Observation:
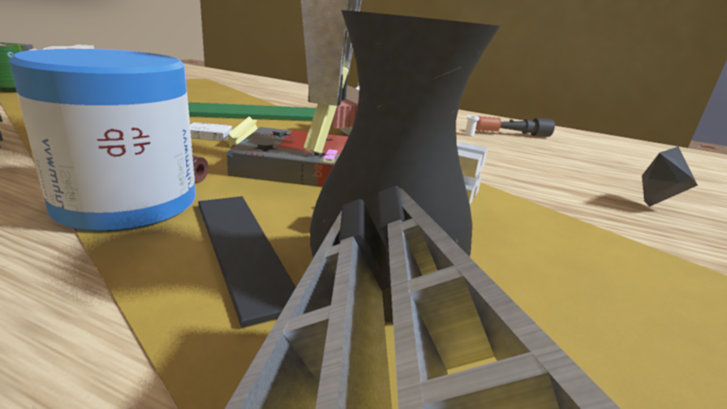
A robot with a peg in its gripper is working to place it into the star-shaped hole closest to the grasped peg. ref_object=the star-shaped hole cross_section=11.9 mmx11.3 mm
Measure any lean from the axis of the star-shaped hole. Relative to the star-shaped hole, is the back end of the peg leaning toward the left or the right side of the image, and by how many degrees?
Toward the right side, 15 degrees
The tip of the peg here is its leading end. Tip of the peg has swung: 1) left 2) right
1
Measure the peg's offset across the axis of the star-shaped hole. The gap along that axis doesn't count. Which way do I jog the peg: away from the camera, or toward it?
away
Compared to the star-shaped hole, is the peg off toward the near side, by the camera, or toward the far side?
Toward the near side, 3.6 mm.
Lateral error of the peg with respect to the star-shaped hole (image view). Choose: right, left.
Left
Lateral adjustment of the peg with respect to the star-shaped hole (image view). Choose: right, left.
Right
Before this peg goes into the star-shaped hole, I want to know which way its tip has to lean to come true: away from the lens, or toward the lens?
Away from the lens
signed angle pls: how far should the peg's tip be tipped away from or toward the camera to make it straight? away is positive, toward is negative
+15°
